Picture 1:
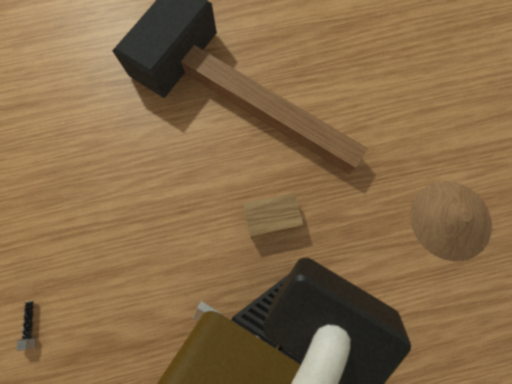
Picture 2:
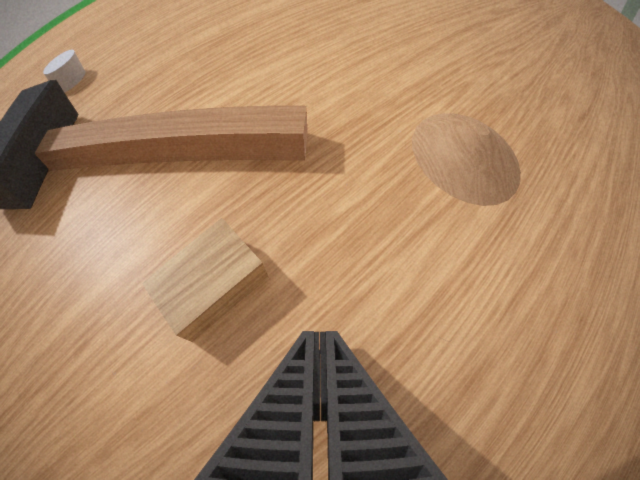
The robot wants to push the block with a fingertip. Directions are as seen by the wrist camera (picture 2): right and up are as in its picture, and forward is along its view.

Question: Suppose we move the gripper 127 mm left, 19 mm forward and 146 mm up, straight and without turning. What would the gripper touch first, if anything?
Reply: The block
